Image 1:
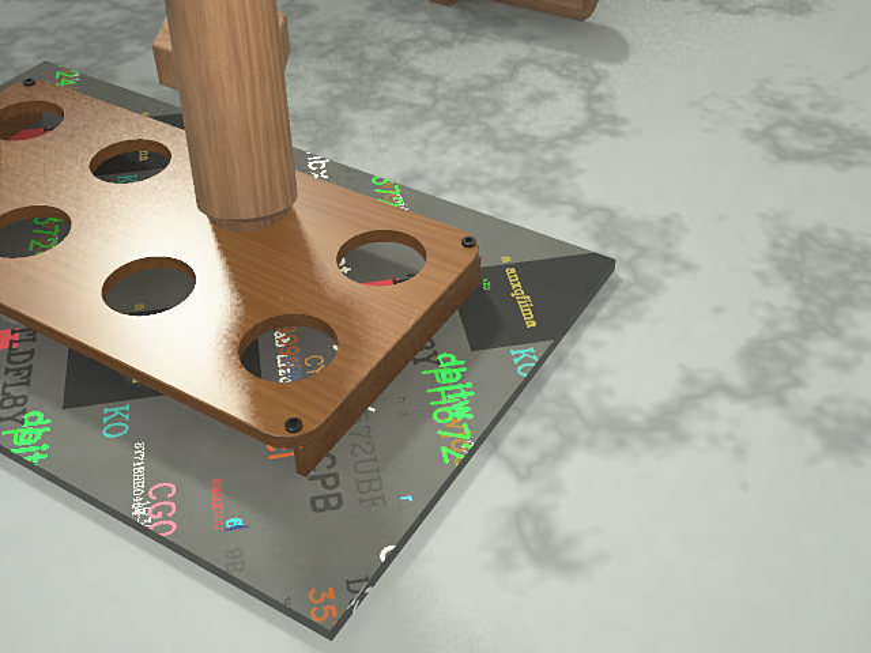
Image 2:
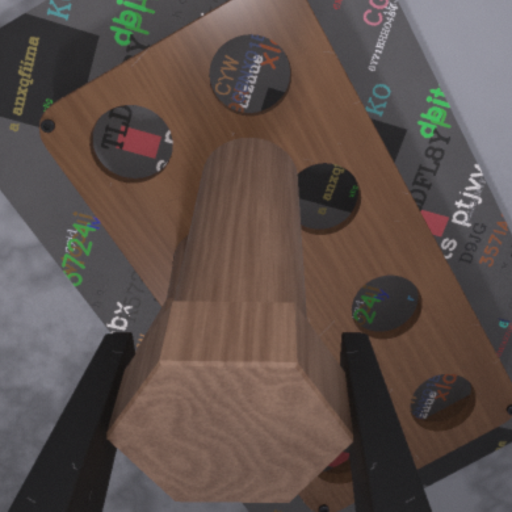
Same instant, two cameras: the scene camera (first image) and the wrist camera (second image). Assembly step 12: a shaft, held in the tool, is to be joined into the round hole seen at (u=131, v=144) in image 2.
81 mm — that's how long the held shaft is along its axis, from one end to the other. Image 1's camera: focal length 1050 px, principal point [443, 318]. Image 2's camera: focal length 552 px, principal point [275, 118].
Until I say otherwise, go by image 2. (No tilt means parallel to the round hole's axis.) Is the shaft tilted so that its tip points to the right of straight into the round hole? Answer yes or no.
yes
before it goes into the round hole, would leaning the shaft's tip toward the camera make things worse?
yes
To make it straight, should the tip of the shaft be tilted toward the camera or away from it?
The tip should be tilted 13° away from the camera.
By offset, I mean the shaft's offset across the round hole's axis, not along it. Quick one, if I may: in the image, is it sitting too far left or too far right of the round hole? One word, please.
right
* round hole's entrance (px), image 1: [381, 257]
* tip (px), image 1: [248, 206]
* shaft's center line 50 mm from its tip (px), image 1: [224, 26]
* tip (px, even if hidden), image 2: [250, 175]
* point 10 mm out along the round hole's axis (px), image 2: [126, 153]
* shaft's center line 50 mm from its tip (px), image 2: [240, 301]
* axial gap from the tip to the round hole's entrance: 33.8 mm
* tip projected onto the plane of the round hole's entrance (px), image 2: [246, 142]
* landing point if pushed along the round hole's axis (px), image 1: [262, 297]
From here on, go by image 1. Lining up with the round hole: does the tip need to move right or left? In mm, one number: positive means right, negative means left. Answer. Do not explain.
37.5
